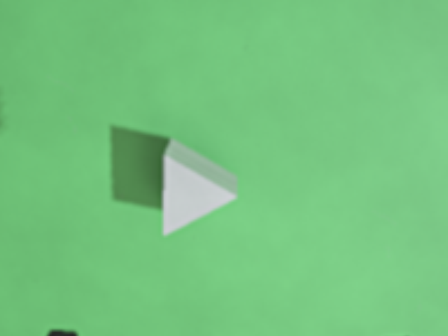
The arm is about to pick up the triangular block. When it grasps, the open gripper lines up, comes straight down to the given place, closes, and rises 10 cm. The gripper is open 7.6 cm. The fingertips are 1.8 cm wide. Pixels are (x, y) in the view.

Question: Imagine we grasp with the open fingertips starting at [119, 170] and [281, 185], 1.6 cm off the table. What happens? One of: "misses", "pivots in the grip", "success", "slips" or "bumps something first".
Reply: success
